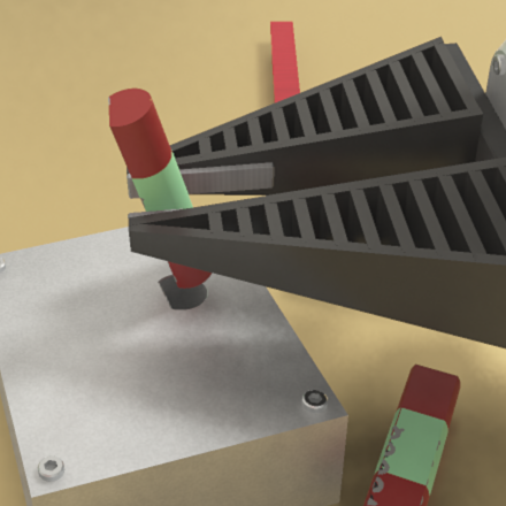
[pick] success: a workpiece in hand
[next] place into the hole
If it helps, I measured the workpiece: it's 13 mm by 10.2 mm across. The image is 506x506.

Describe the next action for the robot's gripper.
Tilt the workpiece's upper end 14.3° right and 9.5° away from the camera, pivoting on its bottom. Roll it 15.3° counterclockwise, as seen from its upper end. Shift the workpiece 2.6 mm left and 3.3 mm toward the camera. Then slide it straight in.
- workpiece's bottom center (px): [190, 268]
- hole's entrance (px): [180, 291]
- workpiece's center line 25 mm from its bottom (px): [163, 203]
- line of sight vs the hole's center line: 49.5°
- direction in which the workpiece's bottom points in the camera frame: [0.32, 0.71, 0.63]
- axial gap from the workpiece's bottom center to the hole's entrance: 4.9 mm
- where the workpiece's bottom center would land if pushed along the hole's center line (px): [190, 283]
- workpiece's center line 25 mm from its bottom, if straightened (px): [188, 190]
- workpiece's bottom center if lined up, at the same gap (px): [180, 277]
